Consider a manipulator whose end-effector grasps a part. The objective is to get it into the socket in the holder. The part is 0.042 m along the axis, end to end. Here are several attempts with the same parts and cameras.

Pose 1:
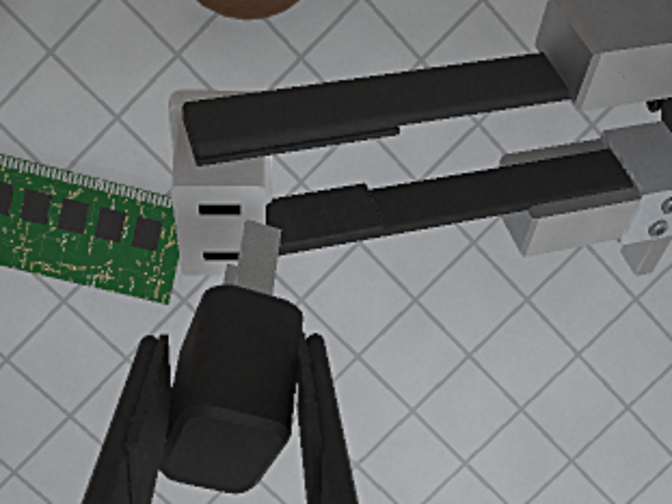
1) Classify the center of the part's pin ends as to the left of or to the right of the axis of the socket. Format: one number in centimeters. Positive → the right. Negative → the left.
0.57

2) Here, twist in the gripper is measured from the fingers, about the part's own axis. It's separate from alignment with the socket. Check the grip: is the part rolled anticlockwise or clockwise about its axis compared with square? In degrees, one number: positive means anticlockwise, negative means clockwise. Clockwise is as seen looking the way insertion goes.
-17.2

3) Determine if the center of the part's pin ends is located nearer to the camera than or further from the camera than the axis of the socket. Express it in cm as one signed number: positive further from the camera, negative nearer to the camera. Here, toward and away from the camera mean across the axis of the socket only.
-0.25
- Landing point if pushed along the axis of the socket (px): (252,225)

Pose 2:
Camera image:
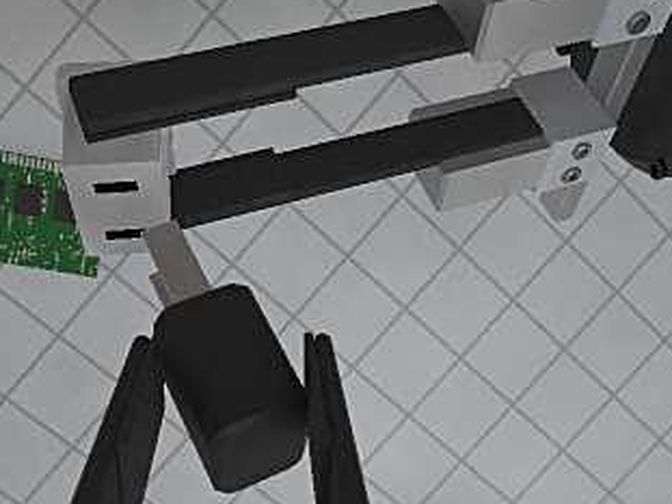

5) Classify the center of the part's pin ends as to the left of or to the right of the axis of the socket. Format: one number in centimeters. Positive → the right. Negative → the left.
0.67

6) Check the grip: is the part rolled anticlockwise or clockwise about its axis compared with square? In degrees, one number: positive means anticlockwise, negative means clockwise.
-0.6

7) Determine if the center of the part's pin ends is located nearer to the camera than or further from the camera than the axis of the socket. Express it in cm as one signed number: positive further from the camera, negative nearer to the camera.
-0.15
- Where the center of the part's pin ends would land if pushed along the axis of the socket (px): (159,206)
